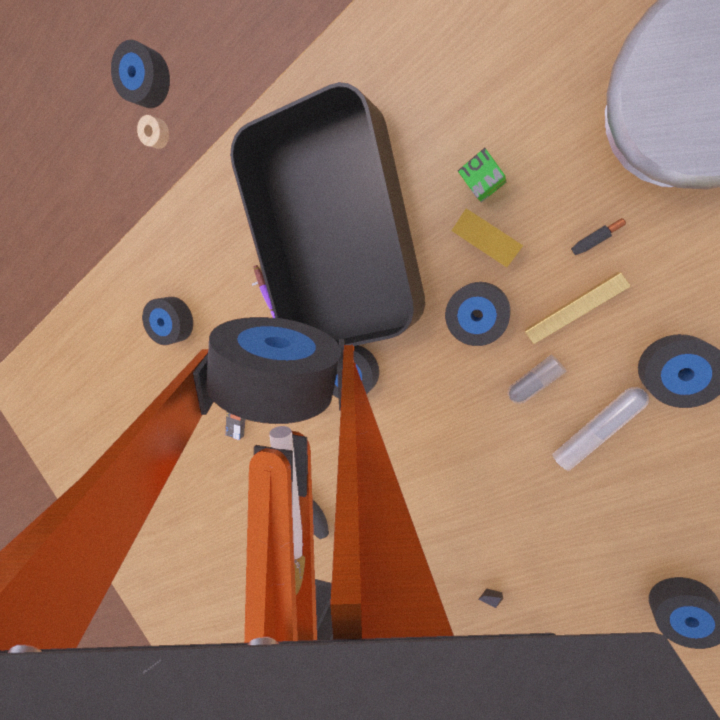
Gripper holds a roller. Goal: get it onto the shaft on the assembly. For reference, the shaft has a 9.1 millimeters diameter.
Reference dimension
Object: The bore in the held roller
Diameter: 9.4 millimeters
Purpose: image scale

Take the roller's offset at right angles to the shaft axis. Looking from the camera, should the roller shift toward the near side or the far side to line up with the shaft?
Far side
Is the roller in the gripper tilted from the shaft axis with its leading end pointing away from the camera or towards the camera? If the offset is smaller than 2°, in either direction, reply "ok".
away
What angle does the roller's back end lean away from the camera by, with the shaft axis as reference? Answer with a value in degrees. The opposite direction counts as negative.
-5
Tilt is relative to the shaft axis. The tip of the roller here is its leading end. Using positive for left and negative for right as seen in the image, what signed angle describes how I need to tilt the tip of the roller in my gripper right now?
-12°
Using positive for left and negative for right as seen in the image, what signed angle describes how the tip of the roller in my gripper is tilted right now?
12°
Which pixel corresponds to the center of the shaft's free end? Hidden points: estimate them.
(280, 431)
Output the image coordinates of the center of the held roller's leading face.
(271, 389)
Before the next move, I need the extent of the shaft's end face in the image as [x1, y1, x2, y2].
[269, 426, 291, 438]
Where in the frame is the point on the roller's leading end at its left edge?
(206, 386)
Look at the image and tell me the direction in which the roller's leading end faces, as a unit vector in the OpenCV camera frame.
[-0.20, 0.88, 0.43]
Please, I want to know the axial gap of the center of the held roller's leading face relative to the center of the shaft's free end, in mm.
22.2 mm
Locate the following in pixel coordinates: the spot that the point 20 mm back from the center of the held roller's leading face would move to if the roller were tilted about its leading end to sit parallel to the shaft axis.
(265, 341)
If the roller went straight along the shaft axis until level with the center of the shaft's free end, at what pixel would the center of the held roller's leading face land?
(277, 436)
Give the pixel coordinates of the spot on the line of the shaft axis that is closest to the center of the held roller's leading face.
(274, 384)
